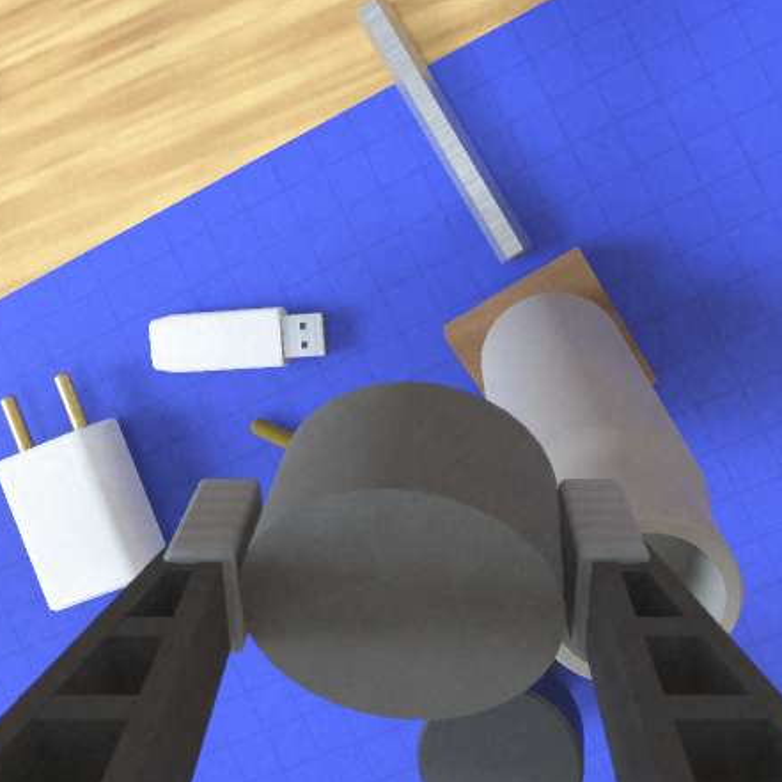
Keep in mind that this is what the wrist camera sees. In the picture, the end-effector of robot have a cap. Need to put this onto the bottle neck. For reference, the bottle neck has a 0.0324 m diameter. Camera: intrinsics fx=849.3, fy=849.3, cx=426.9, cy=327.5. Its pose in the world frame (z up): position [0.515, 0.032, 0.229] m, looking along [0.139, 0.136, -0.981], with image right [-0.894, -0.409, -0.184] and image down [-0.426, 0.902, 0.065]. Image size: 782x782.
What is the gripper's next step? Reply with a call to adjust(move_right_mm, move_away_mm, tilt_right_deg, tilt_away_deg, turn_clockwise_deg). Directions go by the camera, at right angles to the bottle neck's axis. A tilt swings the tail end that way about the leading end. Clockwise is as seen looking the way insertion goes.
adjust(28.1, 30.8, 7, -8, 0)
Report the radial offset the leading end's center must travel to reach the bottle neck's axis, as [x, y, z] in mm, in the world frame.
[-38.7, 7.8, -13.2]
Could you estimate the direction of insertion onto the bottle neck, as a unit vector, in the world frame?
[0.28, -0.19, -0.94]
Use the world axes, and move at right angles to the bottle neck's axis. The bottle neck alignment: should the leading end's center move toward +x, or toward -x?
-x
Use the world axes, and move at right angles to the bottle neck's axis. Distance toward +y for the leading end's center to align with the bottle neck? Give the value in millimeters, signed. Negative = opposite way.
7.8
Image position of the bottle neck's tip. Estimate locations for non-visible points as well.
[639, 605]
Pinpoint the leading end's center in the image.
[417, 496]
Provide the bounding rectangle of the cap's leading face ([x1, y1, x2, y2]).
[280, 380, 557, 594]
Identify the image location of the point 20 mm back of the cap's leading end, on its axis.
[399, 613]
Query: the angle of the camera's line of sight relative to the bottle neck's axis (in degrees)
40.8°
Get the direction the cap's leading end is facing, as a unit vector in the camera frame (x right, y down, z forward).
[0.09, -0.50, 0.86]
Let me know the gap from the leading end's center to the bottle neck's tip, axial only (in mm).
7.7 mm
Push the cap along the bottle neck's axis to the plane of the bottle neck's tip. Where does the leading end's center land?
[418, 467]
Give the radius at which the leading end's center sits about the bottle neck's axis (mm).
41.7 mm
